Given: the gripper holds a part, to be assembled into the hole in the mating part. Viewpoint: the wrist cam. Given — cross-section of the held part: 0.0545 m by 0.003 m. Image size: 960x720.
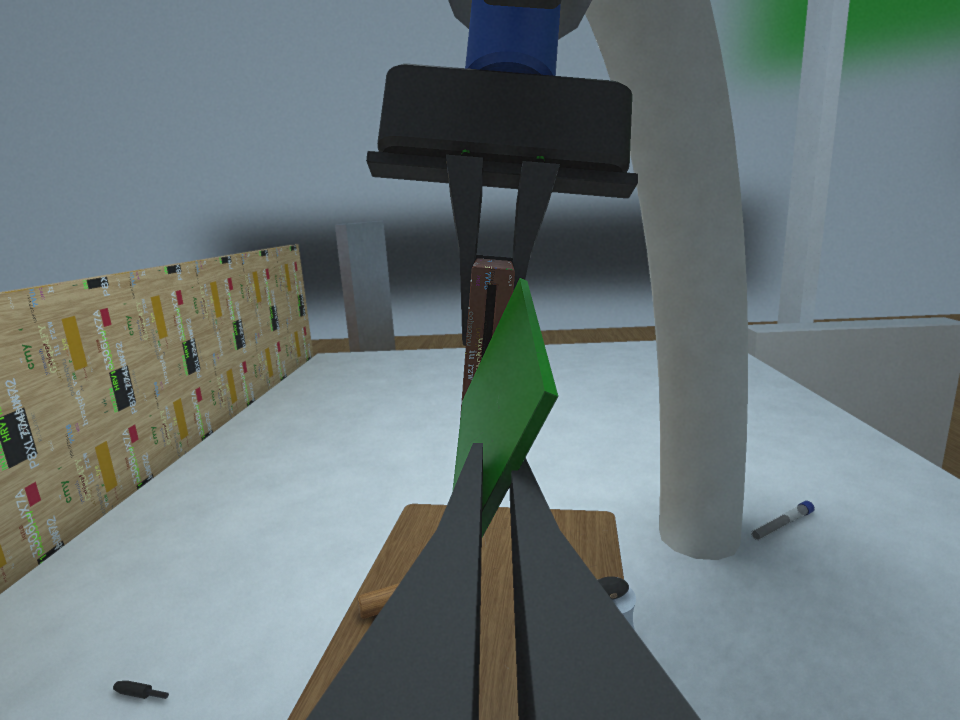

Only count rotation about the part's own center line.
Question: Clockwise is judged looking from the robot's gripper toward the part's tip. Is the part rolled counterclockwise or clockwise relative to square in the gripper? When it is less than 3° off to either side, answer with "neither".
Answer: clockwise
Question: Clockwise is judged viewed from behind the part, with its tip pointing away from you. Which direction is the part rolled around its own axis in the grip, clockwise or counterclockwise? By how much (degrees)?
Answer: clockwise, 23.7°
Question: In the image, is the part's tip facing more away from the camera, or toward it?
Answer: away
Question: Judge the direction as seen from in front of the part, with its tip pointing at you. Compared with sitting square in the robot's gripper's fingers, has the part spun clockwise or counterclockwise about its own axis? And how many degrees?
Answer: counterclockwise, 23.7°
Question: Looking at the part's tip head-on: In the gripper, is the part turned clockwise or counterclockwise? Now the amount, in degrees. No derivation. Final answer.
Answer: counterclockwise, 23.7°
